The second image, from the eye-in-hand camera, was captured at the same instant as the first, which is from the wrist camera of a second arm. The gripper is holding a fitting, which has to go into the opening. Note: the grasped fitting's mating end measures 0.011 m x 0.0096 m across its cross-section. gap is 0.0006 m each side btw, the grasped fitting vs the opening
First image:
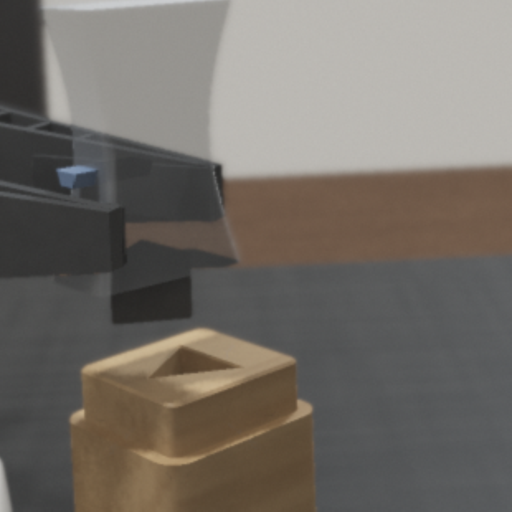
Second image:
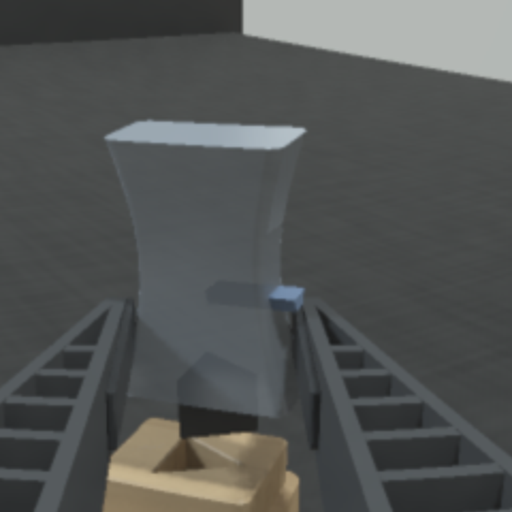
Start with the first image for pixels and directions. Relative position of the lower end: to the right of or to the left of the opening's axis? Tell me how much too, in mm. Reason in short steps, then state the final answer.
Lower end at (149,315), opening at (188,363)
Gap along the axis ≈ 7.3 mm
Pushed straight in, it lands at (152,366)
Its miss has a component of 36.5 px to the left
Scale that way ≈ 7.22 px/mm
Offset = 36.5 / 7.22 = 5.1 mm
Answer: 5.1 mm left
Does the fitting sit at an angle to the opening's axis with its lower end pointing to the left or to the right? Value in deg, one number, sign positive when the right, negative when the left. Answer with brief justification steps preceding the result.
Lower end at (149,315)
30 mm back along its center line: (140,99)
If it were straight, that would be at (138,100)
The difference has a component of 2.3 px to the right
At about 7.39 px/mm, that's 2.3 / 7.39 = 0.3 mm
Its top leans asin(0.3 / 30) = 1° that way, so its lower end points to the left
Answer: -1
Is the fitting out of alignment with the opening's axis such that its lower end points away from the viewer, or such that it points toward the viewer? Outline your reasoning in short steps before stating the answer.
If it were straight, the fitting would be seen about 72° from end-on
It's seen about 74° from end-on
Its top leans 74 - 72 = 2° away from the viewer, so its lower end points toward the viewer
Answer: Toward
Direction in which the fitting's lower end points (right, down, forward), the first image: [0.03, 1.00, 0.09]
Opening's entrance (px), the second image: (194,456)
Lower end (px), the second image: (215,426)
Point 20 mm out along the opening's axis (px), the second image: (193,335)
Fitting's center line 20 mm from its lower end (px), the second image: (211,298)
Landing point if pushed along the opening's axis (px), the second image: (215,469)
